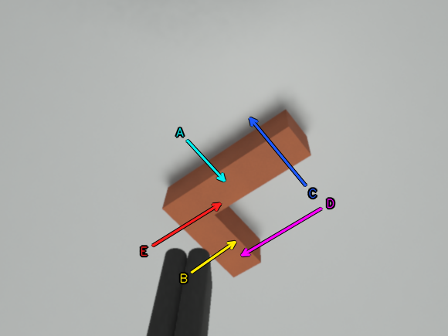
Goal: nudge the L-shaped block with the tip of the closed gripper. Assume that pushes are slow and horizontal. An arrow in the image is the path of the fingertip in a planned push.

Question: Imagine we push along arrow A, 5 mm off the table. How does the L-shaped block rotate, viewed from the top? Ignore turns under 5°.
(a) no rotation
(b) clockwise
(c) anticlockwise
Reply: a
